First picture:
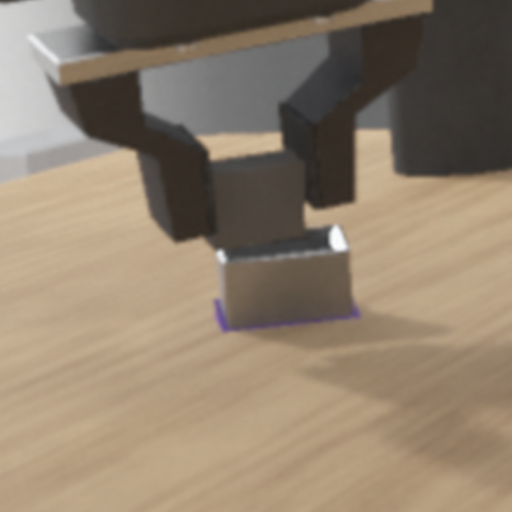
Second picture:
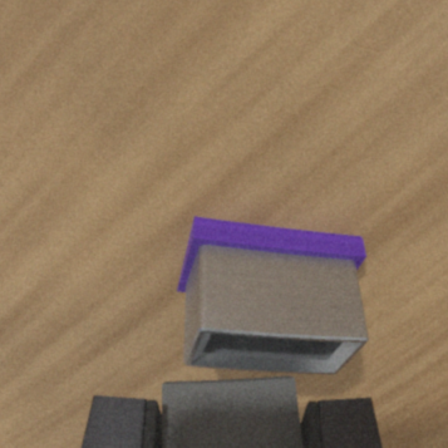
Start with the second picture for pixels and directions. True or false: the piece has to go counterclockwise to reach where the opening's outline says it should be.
False.
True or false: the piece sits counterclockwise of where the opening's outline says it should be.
True.
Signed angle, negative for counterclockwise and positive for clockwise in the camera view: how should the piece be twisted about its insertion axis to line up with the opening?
13°
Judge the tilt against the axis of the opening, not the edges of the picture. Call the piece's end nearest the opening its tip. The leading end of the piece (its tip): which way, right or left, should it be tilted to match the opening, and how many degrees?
Right, 2°
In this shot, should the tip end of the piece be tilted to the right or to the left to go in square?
It should be tilted to the right.
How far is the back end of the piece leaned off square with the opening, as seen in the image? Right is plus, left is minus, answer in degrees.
2°
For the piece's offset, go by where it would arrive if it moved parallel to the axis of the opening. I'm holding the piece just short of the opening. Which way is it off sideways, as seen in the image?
Left.
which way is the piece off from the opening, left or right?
left
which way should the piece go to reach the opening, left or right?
right
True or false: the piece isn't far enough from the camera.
False
